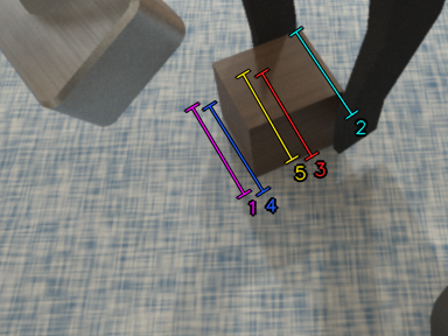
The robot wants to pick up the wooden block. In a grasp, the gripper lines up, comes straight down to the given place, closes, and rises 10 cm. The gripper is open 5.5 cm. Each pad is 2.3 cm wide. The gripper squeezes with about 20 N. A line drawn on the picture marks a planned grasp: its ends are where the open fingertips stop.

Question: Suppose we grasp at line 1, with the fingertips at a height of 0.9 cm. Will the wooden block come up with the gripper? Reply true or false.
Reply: false
